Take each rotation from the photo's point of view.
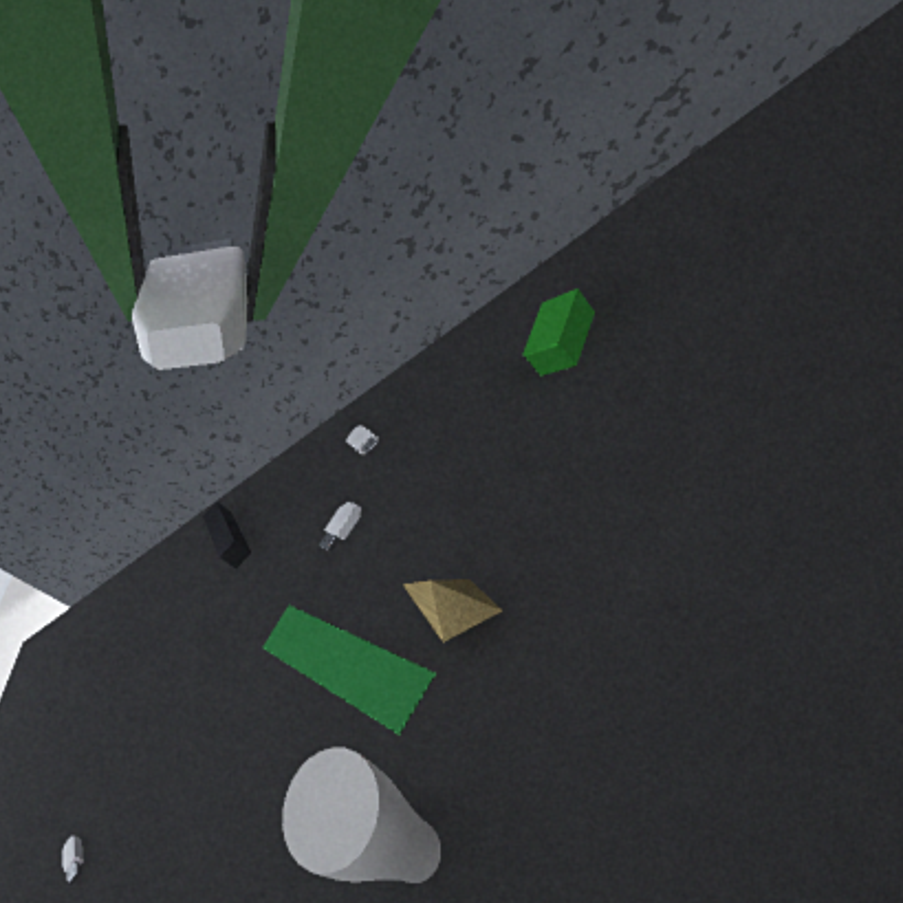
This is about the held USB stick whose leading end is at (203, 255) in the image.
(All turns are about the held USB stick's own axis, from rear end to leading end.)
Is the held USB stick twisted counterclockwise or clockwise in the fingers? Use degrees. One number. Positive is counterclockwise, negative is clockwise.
9

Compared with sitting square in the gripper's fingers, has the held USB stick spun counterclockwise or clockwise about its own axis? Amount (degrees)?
9 degrees counterclockwise
